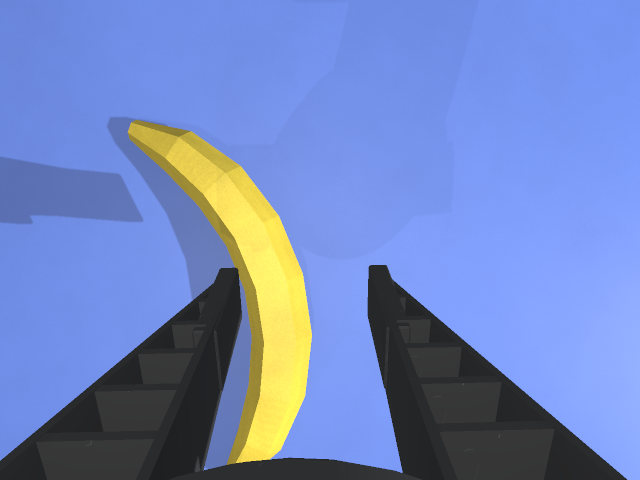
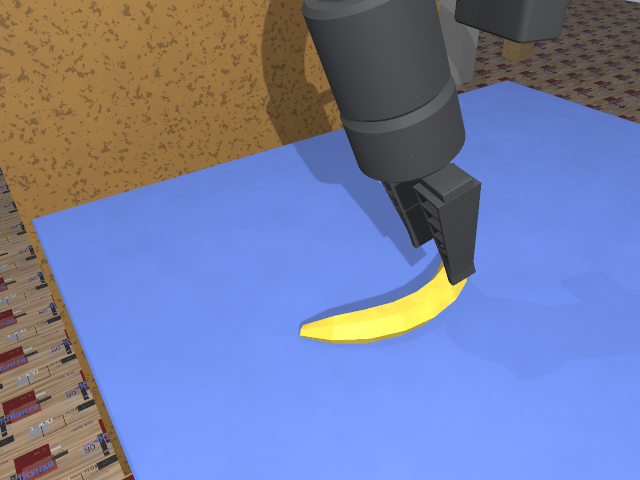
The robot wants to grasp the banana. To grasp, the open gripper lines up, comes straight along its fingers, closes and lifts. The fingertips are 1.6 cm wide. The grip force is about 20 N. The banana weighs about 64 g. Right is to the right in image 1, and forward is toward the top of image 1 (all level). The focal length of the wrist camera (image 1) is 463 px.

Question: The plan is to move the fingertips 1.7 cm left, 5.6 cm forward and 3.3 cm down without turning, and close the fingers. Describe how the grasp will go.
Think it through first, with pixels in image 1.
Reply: Open fingertips: (208, 139) and (314, 137)
Their height above the table: 3.7 cm
Way in: clear.
Between the pads: nothing. They close 3.1 cm to the side of it.
Answer: The fingers miss it, and close on air.
